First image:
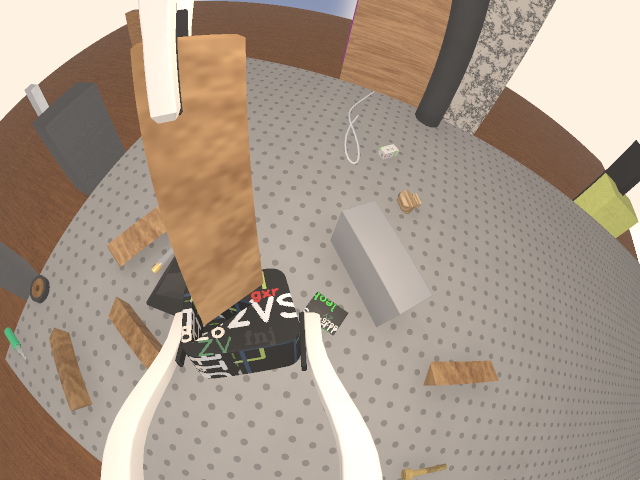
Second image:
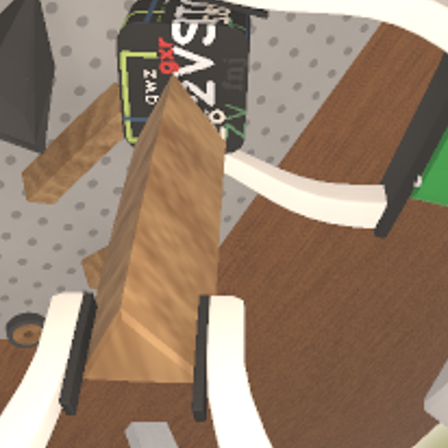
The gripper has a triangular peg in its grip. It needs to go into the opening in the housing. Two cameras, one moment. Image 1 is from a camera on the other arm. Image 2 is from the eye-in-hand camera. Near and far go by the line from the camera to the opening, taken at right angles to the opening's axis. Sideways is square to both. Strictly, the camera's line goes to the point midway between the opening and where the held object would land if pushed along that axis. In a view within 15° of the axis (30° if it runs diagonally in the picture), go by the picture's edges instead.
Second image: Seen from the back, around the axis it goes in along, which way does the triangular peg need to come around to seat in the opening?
Clockwise
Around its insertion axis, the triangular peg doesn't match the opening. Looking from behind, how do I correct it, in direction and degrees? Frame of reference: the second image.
Clockwise by 4°
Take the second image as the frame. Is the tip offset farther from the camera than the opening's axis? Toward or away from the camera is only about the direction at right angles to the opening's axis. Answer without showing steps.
No
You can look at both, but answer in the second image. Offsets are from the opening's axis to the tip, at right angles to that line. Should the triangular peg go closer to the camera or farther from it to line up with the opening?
Farther
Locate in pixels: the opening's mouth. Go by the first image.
[211, 309]
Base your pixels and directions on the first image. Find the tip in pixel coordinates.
[222, 293]
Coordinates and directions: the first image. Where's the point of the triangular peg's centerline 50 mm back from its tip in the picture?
[195, 186]
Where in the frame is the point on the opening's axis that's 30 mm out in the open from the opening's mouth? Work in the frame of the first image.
[194, 260]
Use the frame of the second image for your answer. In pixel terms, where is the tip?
[178, 118]
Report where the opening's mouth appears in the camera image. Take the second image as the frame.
[180, 120]
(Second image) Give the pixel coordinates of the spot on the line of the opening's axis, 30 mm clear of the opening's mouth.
[170, 173]
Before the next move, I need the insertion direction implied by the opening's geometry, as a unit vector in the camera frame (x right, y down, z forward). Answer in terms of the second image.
[-0.07, -0.57, 0.82]
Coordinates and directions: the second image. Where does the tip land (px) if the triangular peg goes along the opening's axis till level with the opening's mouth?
[181, 103]
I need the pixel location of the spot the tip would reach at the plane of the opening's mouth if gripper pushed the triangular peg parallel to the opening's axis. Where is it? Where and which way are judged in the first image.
[227, 308]
